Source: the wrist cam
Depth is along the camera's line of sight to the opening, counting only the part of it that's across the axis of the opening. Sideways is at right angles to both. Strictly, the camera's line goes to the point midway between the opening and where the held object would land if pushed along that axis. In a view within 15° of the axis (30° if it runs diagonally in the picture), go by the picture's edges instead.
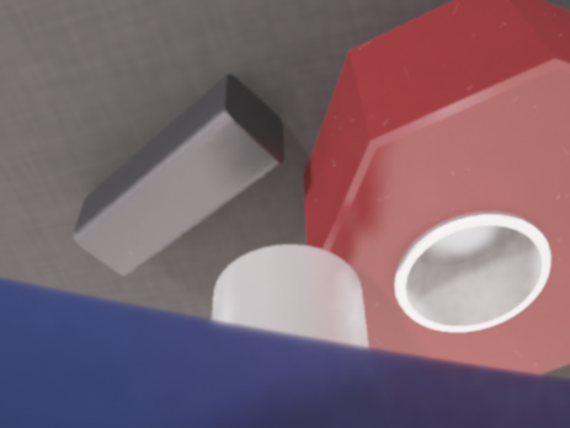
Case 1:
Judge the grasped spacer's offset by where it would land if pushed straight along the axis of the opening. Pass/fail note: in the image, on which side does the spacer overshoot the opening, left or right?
Left
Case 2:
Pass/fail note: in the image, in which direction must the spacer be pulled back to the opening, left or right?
Right
